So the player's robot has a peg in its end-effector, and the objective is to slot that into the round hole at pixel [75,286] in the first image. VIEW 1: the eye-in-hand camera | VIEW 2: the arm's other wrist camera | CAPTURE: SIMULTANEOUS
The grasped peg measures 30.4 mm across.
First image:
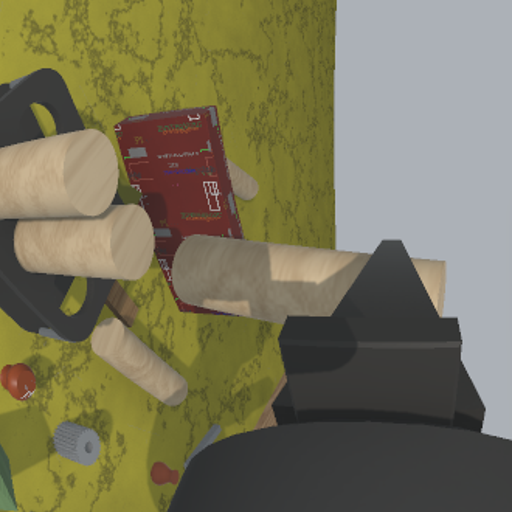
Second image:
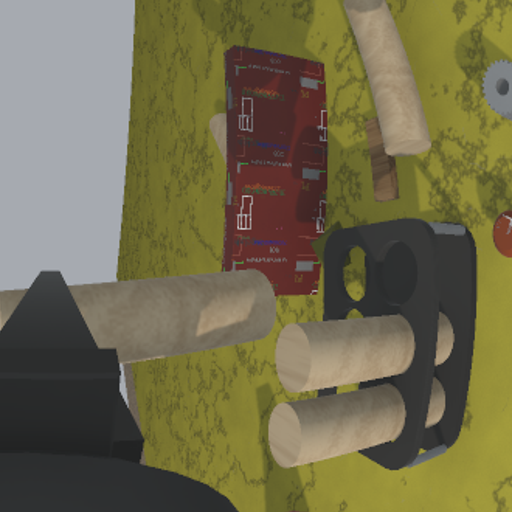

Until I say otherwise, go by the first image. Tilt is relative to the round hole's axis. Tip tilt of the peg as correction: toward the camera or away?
As correction, the tip should be tilted 9.7° toward the camera.
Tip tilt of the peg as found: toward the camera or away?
As found, the tip is tilted 9.7° away from the camera.
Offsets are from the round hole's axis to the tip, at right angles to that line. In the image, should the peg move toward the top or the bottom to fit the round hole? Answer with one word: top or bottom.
bottom
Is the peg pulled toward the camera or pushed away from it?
pulled
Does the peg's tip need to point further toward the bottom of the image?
Yes
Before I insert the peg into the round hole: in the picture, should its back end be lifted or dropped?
Lifted
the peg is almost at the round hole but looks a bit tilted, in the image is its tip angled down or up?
its tip is angled up.
